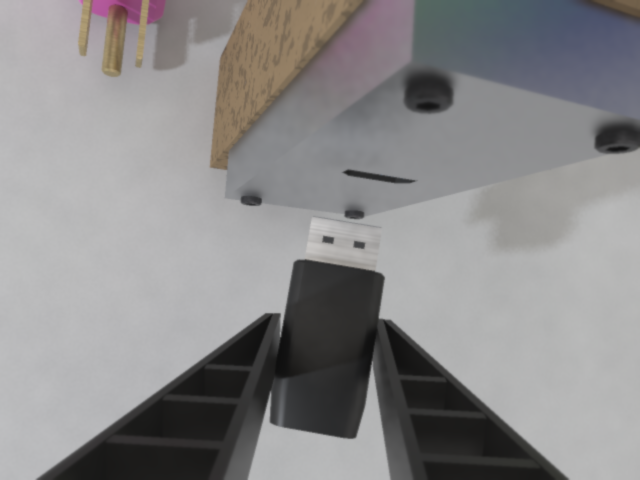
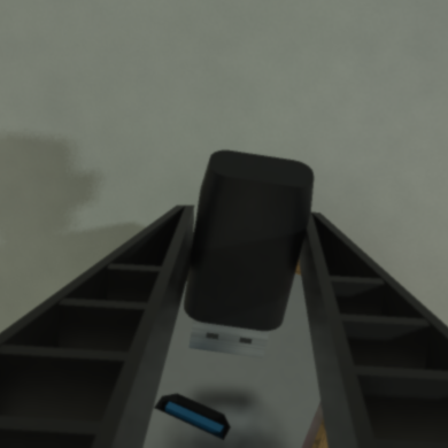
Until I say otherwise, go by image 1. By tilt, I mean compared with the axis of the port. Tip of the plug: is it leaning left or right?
Right.
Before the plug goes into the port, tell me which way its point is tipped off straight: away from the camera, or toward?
Away
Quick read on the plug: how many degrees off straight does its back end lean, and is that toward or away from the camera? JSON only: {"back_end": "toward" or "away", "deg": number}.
{"back_end": "toward", "deg": 2.2}
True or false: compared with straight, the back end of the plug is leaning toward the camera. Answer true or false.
true
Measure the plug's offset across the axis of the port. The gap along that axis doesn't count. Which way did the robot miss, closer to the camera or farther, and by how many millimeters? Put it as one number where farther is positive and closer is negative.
+9 mm
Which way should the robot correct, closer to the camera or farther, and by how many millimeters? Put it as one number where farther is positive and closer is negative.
-9 mm
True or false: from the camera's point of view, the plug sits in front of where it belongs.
False
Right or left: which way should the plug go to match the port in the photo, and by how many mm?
Right, 5 mm
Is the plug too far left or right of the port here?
left
